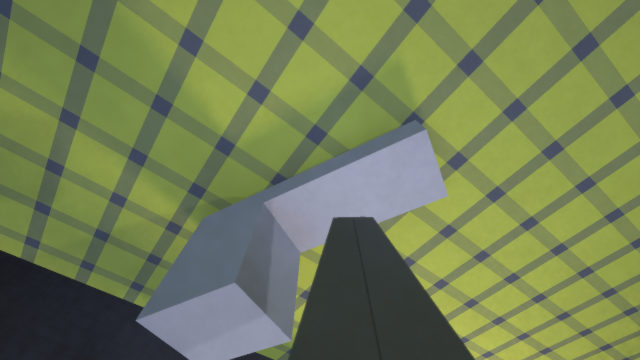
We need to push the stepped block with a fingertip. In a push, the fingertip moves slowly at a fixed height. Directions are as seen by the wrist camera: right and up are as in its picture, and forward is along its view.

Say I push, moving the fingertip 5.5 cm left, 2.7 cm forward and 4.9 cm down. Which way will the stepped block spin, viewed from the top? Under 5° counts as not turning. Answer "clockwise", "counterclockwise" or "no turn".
no turn
